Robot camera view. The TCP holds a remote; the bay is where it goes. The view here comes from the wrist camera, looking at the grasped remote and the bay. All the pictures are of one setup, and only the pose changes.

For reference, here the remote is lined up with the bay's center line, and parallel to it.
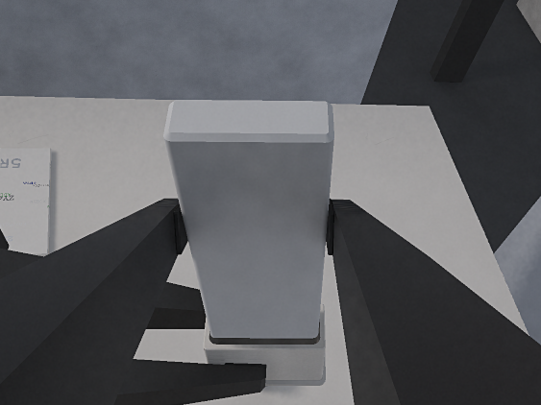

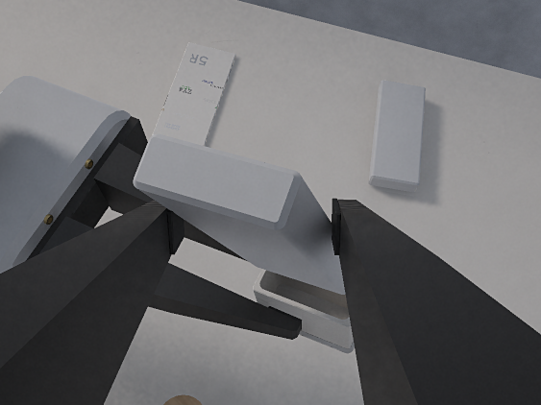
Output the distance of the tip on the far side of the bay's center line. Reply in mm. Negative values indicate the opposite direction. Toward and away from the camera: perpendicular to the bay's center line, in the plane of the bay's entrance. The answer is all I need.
-0.3

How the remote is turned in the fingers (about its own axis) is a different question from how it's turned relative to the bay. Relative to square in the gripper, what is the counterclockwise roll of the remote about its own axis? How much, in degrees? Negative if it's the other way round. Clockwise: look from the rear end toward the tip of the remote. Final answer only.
-20

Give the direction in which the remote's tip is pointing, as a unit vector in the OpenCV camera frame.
[0.22, 0.20, 0.96]

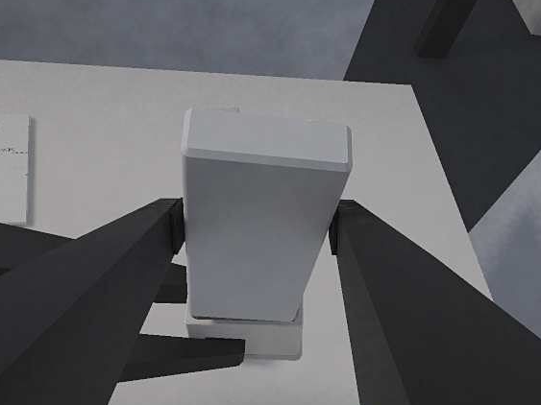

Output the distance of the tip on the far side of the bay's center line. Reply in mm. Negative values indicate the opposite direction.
-2.7

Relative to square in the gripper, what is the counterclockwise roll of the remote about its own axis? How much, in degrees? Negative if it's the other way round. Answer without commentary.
-1

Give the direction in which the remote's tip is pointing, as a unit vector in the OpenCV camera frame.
[-0.15, 0.45, 0.88]

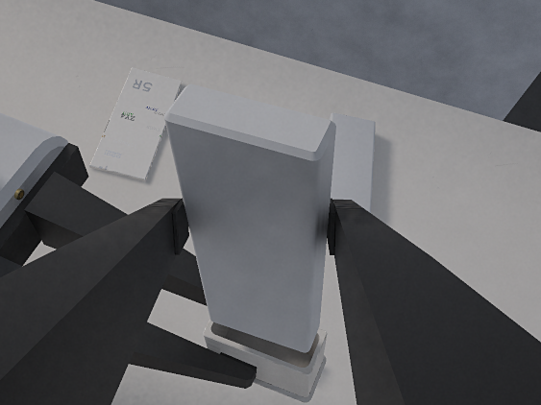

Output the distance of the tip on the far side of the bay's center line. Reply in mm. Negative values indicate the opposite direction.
-0.6

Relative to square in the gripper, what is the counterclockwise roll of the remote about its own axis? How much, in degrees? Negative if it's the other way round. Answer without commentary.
-21

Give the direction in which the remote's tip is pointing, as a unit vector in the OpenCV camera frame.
[-0.02, 0.57, 0.82]

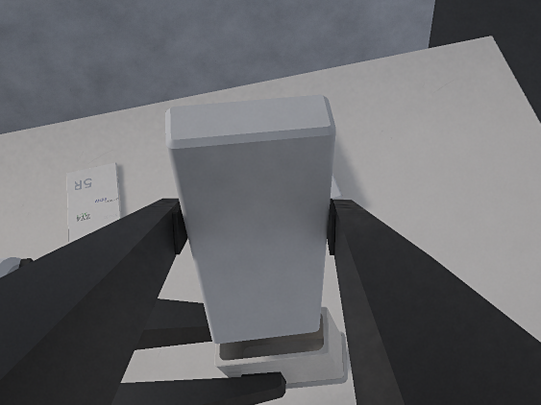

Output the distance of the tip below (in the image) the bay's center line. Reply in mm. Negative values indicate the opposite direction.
-2.3

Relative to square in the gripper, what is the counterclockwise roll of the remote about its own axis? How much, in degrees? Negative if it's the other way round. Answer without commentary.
8

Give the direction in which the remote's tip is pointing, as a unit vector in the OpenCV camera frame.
[-0.02, 0.57, 0.82]

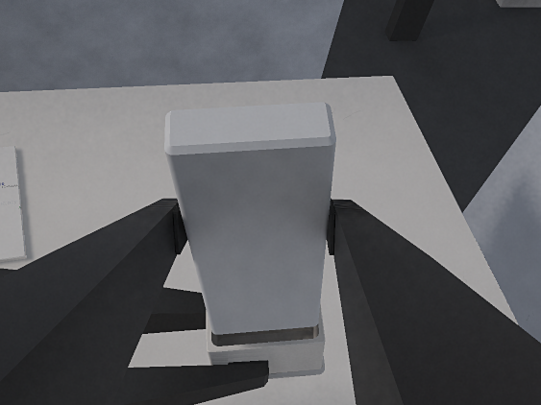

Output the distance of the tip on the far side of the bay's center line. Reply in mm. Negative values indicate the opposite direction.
0.1

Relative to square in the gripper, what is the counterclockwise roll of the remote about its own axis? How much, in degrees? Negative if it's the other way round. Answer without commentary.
5

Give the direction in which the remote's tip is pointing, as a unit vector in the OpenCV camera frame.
[-0.02, 0.53, 0.85]

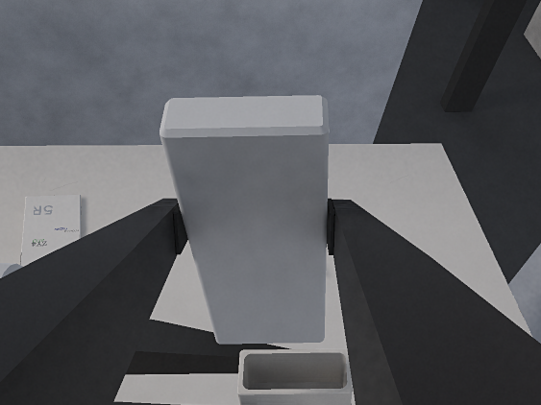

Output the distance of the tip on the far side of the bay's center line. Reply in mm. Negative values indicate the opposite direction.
5.5

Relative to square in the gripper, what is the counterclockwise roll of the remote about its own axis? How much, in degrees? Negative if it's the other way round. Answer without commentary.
0

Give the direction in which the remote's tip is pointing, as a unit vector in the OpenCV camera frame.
[0.02, 0.61, 0.79]

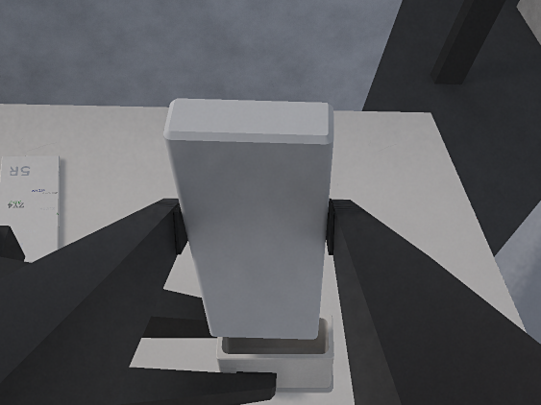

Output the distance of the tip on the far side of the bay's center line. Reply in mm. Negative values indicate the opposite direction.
-0.3

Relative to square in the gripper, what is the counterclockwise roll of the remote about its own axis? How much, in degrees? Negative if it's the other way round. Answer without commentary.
-2

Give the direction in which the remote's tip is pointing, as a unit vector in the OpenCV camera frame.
[-0.02, 0.57, 0.82]
